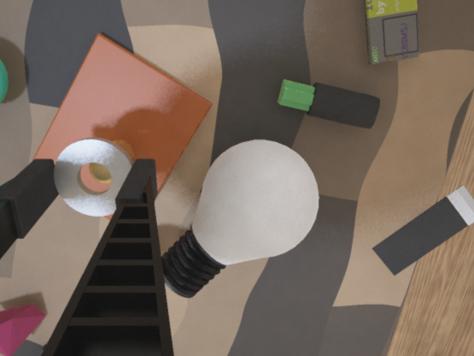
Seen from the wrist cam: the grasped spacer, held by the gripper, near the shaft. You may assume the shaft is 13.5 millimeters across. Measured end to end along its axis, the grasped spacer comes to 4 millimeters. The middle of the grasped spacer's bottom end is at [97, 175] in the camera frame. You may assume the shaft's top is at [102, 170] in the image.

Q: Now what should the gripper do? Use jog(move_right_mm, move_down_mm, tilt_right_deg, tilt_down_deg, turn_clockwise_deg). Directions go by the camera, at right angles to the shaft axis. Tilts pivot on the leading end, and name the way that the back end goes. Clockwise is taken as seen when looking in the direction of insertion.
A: jog(0.0, 0.0, 0, -1, 0)

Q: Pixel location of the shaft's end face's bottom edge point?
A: [103, 180]

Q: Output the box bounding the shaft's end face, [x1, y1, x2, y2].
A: [92, 159, 113, 180]

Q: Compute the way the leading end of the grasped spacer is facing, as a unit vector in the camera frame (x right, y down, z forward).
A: [0.01, -0.29, 0.96]

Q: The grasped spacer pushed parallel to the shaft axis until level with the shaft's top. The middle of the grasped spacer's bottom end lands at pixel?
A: [102, 170]
